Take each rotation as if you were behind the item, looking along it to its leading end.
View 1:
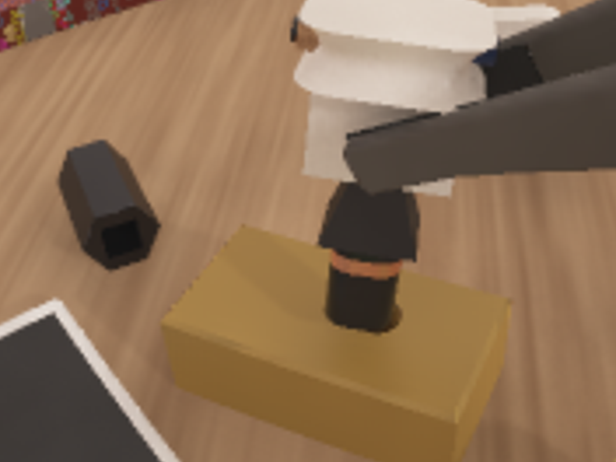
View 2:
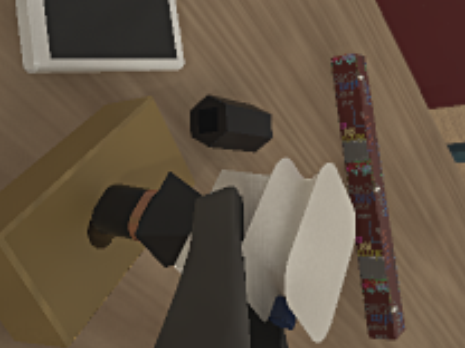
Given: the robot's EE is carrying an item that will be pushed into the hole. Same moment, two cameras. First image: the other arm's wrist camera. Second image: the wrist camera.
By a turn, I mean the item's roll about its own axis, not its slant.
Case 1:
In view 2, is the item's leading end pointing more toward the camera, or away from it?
Away

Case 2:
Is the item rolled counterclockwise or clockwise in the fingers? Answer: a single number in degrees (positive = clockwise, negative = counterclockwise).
-17.3
